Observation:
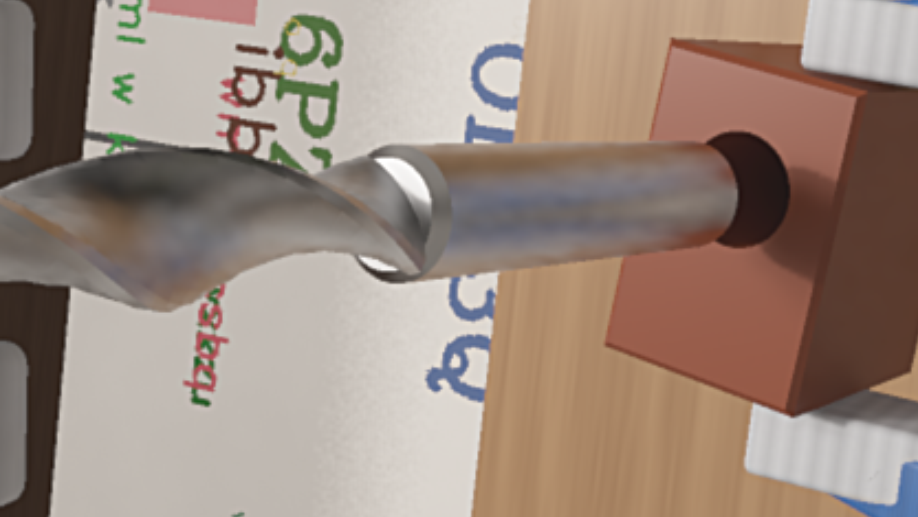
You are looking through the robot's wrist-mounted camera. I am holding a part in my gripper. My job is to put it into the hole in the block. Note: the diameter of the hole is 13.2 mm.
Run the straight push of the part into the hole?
Yes. It's lined up and straight, so guide it straight in.
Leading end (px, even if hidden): (695, 193)
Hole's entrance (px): (737, 189)
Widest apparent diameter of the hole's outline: 118 px
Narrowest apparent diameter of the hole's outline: 103 px
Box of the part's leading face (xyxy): [659, 151, 732, 236]
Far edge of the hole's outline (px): (686, 195)
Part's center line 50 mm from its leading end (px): (391, 214)
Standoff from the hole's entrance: 10 mm
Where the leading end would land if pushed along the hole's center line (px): (738, 189)
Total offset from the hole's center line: 0 mm
